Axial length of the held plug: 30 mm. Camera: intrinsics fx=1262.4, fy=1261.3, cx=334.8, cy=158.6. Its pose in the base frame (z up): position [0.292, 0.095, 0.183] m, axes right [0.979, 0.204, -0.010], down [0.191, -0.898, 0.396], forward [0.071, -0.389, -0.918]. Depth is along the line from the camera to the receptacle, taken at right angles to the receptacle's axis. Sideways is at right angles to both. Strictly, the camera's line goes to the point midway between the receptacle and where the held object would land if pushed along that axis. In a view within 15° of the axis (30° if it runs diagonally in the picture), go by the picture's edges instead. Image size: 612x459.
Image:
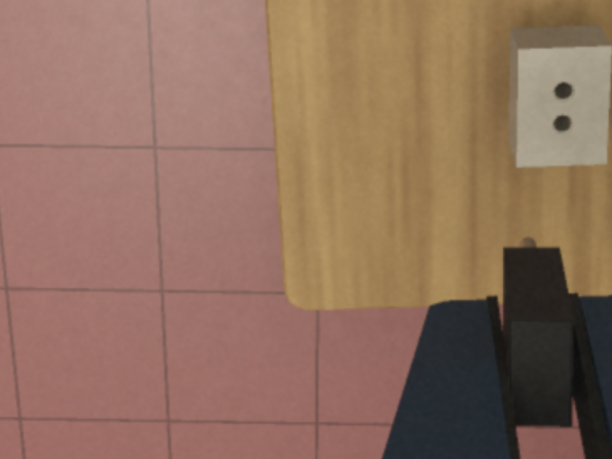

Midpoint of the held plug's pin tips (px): [527, 265]
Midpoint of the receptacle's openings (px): [563, 107]
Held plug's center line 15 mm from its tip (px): [533, 315]
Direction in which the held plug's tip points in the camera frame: [0.10, -0.27, 0.96]
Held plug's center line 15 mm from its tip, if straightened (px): [545, 332]
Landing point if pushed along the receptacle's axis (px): [492, 135]

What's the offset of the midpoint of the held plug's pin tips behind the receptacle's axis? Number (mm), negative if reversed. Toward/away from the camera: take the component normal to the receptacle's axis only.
0.5

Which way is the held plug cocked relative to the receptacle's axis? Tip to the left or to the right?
Right

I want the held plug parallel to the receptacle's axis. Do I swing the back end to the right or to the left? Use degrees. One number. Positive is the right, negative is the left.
2

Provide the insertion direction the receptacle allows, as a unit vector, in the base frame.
[0.00, 0.00, -1.00]

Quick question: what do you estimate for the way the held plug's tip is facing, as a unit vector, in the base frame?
[0.12, -0.11, -0.99]

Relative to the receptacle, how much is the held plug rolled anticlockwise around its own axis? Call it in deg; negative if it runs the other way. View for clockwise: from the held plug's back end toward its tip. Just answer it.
0

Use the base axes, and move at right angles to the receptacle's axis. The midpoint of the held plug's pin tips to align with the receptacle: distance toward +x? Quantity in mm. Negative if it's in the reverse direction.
9.0

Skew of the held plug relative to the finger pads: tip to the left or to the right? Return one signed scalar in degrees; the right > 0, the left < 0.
5

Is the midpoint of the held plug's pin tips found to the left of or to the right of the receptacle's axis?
Left

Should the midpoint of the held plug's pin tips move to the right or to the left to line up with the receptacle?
Right

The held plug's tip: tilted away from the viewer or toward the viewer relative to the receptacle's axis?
Away
